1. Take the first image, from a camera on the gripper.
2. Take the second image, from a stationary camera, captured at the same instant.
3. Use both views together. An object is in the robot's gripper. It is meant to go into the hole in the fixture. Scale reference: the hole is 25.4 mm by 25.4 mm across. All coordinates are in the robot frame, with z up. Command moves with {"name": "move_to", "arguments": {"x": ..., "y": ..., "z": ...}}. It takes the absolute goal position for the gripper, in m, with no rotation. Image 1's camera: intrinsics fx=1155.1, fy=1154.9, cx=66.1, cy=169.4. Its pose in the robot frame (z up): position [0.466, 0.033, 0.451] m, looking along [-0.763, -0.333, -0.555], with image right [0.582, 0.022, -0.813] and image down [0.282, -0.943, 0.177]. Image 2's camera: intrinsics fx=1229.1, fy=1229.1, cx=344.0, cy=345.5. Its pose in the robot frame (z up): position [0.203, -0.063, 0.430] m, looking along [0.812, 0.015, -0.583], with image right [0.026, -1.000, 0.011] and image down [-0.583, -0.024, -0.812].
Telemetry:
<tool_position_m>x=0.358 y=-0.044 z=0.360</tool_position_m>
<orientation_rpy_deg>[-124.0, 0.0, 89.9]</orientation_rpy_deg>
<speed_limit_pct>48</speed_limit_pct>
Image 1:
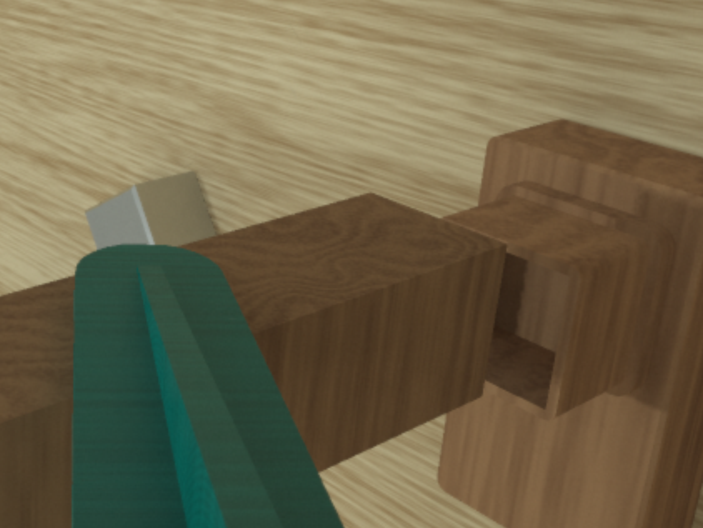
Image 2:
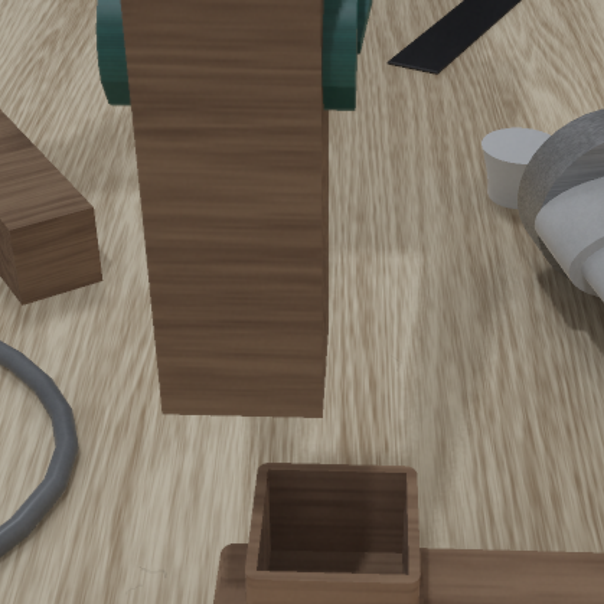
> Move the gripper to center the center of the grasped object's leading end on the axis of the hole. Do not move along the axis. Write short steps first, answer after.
Now at x=0.358 y=-0.044 z=0.360
Move by x=-0.005 y=-0.014 z=0.000
x: 0.358 - 0.005 = 0.353
y: -0.044 - 0.014 = -0.058
z: 0.360 + 0.000 = 0.360
Final answer: {"name": "move_to", "arguments": {"x": 0.353, "y": -0.058, "z": 0.360}}
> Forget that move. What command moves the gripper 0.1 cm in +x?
{"name": "move_to", "arguments": {"x": 0.359, "y": -0.044, "z": 0.360}}
